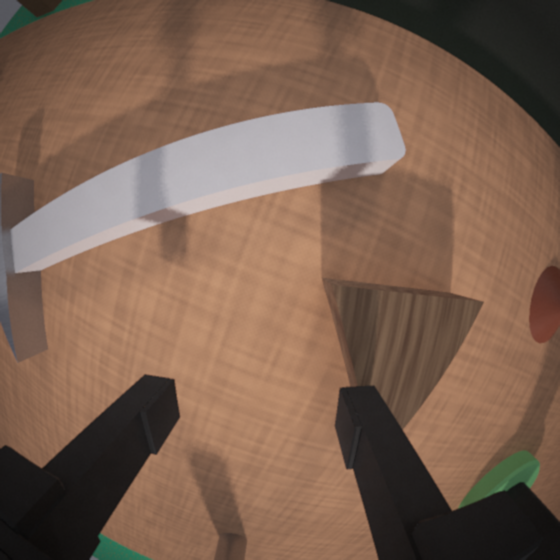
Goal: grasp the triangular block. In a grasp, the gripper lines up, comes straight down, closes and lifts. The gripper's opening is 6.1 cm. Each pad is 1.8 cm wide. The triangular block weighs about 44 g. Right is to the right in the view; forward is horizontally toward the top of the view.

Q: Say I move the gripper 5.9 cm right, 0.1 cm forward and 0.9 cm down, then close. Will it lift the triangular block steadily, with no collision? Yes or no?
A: Yes

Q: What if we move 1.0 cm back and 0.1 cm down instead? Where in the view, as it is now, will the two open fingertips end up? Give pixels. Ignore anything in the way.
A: [182, 418] and [334, 426]
